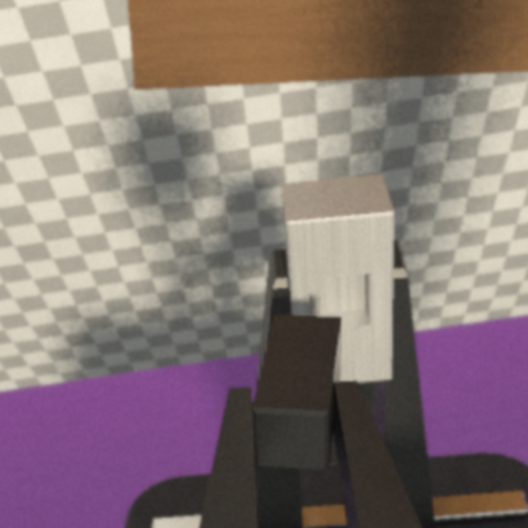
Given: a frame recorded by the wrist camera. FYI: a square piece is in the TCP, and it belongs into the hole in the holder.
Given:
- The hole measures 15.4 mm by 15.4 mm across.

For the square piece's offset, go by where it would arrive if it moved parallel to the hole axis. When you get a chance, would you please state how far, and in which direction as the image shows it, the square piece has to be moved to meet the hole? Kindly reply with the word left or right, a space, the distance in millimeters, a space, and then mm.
right 8.7 mm

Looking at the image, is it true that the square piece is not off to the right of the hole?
Yes

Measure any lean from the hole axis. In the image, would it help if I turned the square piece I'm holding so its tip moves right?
No

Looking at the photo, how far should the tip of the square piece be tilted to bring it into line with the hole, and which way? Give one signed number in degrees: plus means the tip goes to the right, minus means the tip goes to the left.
-10°

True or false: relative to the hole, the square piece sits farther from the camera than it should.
False

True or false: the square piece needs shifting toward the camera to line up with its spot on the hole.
False

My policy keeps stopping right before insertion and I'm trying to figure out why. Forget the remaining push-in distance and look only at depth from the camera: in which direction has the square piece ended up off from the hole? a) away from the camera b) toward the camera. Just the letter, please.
b

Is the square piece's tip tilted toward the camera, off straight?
No.

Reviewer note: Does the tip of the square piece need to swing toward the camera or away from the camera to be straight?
The tip needs to swing 4° toward the camera.
